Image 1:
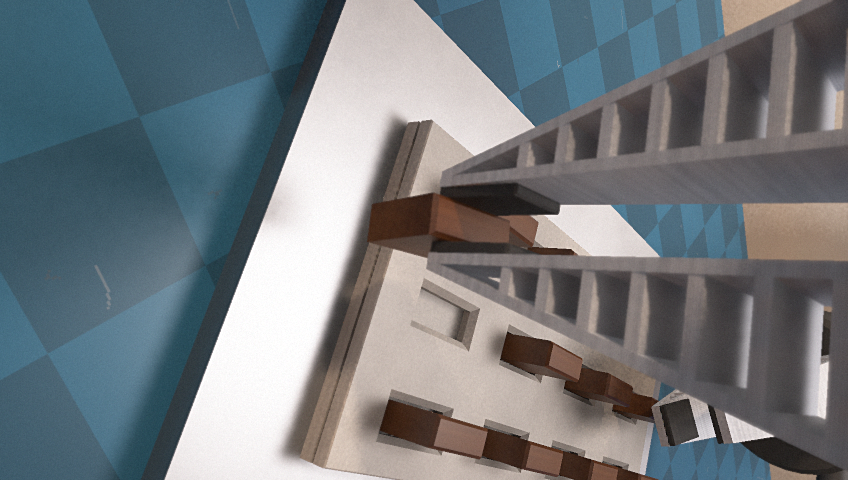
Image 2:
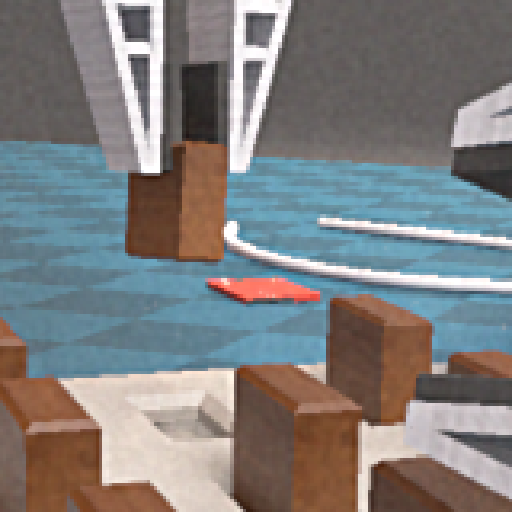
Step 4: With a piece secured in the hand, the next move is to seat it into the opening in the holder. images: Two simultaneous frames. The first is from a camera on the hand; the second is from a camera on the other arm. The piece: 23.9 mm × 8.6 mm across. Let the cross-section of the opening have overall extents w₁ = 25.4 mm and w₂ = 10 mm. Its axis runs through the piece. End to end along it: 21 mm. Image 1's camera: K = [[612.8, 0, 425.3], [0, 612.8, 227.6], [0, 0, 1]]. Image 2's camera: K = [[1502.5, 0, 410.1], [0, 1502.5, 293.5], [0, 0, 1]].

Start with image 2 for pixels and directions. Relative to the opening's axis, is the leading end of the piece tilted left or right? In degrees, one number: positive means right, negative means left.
-2.3
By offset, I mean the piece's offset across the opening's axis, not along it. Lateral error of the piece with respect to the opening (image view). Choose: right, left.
Left
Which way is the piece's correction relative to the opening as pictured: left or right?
Right
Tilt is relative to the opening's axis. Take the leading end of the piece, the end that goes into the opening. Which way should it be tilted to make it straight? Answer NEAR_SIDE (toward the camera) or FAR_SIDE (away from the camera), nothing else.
FAR_SIDE
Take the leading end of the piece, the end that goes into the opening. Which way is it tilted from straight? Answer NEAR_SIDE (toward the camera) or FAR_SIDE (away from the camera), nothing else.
NEAR_SIDE
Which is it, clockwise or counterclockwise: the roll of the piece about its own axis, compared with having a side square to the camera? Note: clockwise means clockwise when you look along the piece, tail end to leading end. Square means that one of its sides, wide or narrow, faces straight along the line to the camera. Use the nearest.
counterclockwise
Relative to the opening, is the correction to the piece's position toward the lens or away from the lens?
Toward the lens
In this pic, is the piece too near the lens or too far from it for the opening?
Too far
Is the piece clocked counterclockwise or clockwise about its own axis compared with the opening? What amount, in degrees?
9.5° counterclockwise
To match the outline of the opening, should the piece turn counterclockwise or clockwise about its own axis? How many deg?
9.5° clockwise
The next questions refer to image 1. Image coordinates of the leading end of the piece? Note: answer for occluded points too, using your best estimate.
(407, 235)
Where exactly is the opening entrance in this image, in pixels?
(447, 316)
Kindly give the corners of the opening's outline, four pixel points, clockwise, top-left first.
(426, 286), (475, 312), (466, 343), (416, 320)
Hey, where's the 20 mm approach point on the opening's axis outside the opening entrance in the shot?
(503, 325)
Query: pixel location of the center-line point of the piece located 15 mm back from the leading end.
(453, 229)
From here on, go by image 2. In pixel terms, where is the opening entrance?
(190, 414)
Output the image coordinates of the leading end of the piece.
(172, 260)
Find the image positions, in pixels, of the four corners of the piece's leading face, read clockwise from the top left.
(130, 257), (163, 259), (216, 263), (181, 262)
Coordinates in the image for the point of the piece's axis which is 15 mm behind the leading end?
(176, 179)
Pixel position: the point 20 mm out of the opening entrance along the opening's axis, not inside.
(191, 289)
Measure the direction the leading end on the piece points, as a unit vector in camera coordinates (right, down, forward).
[-0.06, 1.00, 0.03]
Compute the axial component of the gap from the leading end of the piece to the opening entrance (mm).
17.7
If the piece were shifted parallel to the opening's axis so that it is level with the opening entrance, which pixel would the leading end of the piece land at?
(171, 354)
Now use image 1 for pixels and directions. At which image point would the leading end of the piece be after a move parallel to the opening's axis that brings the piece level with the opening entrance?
(356, 232)
